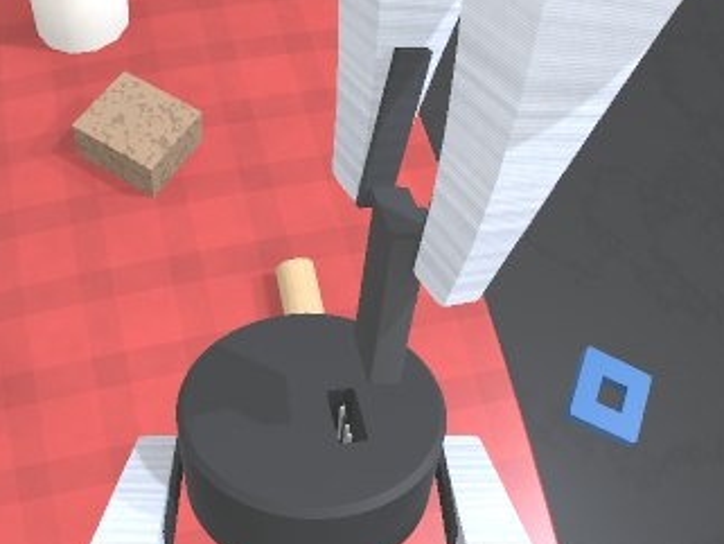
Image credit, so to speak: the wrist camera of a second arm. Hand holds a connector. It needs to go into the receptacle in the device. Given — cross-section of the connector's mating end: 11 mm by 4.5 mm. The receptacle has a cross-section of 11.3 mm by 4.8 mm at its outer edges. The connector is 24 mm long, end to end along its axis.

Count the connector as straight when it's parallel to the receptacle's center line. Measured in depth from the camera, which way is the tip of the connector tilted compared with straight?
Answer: Toward the camera
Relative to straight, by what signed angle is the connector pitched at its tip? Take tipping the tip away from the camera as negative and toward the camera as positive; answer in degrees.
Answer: +4°
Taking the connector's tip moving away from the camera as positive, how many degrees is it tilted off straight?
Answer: -4°
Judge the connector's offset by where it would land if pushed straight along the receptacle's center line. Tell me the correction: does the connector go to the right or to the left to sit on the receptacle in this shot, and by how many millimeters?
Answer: To the left, 3.3 millimeters
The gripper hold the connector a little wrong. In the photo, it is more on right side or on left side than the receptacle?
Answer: Right side
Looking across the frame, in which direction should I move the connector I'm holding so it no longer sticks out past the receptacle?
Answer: To the left.
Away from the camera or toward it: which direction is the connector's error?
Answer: Toward the camera.
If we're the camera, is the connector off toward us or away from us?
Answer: toward us
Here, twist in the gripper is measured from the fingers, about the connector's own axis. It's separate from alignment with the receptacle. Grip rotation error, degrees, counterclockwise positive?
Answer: -17°
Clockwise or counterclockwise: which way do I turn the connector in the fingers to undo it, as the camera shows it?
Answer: counterclockwise
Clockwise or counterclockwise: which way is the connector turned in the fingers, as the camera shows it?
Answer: clockwise
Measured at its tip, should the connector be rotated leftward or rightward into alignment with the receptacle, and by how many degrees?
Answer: Rightward, 2°
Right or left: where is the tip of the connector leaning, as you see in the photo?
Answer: left
